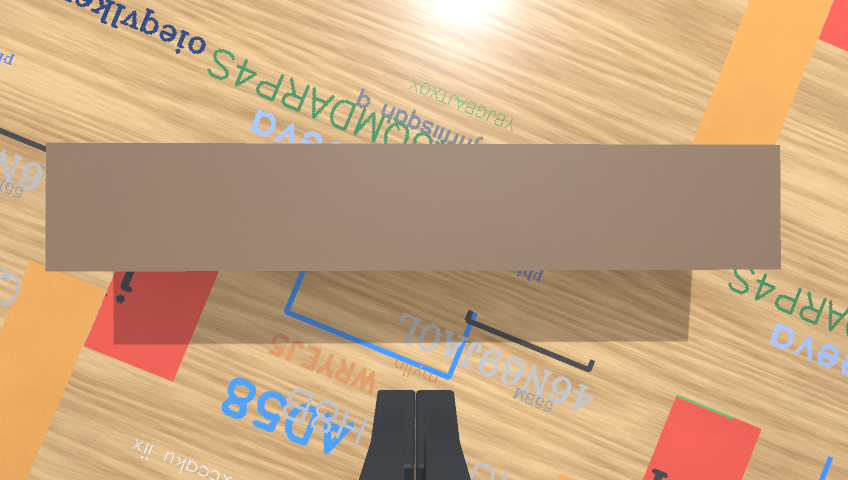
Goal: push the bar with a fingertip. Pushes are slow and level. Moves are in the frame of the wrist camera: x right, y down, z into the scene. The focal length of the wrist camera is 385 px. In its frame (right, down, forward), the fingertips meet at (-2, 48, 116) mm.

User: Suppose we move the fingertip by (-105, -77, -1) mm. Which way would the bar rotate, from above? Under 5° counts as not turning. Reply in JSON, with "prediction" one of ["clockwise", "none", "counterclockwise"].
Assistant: {"prediction": "clockwise"}

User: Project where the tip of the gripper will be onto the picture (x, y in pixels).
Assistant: (62, 143)

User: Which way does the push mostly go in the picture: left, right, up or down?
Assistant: left
